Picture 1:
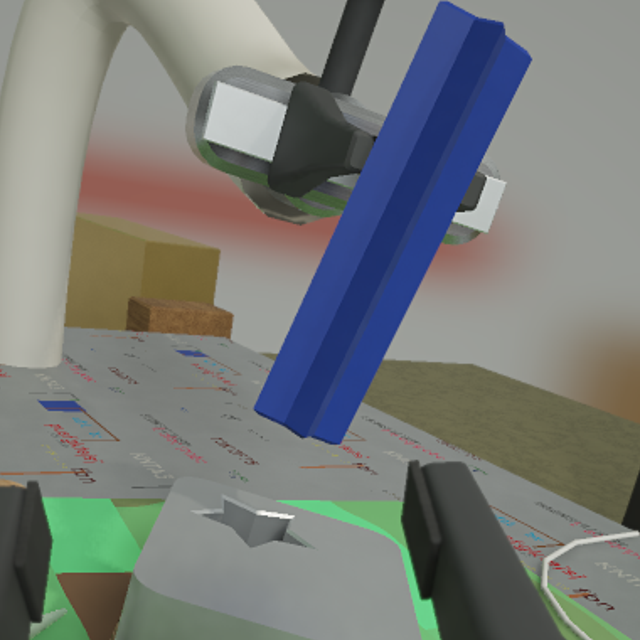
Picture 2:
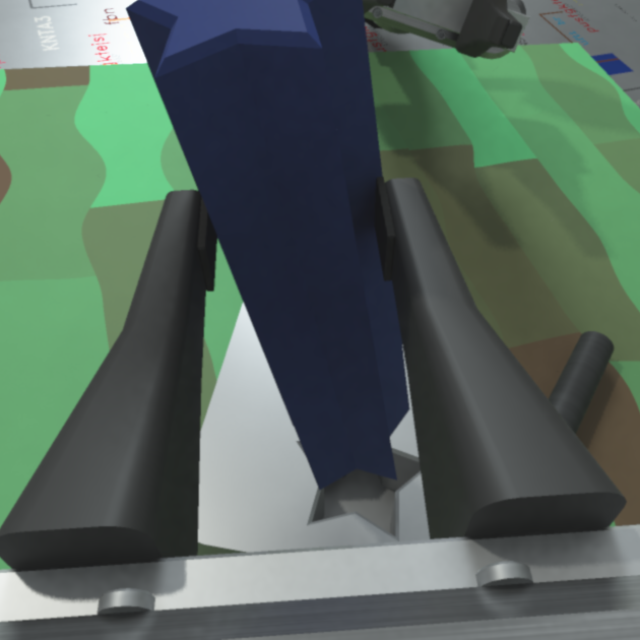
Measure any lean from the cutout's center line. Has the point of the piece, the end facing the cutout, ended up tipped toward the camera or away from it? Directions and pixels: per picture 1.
Toward the camera
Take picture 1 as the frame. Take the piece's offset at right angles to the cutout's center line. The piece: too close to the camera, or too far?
Too far
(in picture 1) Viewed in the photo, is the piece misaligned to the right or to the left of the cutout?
Right
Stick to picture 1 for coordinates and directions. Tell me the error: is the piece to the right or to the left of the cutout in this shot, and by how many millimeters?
To the right, 2 millimeters
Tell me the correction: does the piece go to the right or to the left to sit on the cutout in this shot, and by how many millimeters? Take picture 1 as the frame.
To the left, 2 millimeters
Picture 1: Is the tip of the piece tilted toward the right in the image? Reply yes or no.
no
